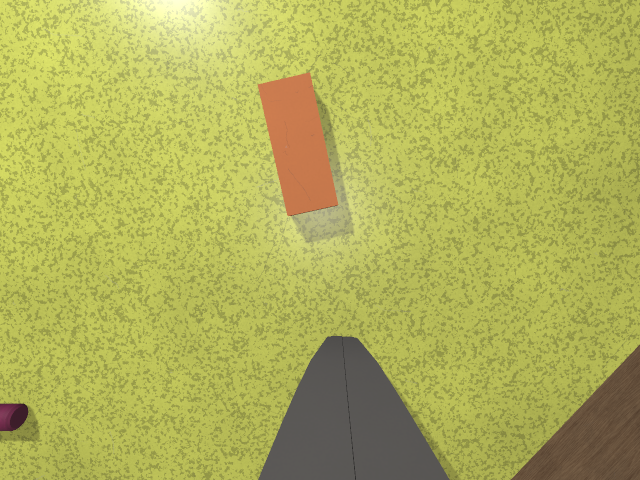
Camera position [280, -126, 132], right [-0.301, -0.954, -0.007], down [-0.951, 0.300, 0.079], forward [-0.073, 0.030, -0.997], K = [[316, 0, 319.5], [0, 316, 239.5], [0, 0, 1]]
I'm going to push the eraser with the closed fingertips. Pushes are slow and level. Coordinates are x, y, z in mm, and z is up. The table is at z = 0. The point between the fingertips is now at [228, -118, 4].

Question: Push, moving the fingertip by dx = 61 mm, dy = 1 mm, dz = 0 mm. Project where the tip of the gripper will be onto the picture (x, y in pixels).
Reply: [293, 199]

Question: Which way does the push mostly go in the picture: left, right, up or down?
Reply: up

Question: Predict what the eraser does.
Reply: It slides, and turns clockwise by about 10° (seen from above).

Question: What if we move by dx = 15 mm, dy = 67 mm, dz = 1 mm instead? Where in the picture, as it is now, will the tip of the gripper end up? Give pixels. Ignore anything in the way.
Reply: [178, 355]

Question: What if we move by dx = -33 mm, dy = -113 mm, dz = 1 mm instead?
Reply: [629, 336]
